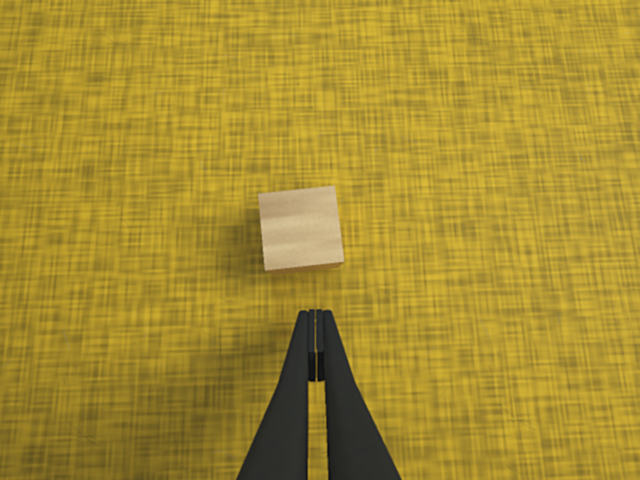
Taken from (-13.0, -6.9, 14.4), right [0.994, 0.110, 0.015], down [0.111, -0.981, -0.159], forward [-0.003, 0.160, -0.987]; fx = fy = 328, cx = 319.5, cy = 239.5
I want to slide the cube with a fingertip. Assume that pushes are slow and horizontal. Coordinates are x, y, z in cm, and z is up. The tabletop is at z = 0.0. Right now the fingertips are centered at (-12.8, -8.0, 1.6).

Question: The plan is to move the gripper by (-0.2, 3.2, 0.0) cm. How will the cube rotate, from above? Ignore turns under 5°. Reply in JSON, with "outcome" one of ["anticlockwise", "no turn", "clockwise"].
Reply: {"outcome": "anticlockwise"}

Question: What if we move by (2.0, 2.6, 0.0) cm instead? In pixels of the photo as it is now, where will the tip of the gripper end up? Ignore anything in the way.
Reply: (372, 261)

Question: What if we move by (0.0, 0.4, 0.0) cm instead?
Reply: (316, 311)

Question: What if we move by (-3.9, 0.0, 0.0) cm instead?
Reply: (212, 312)
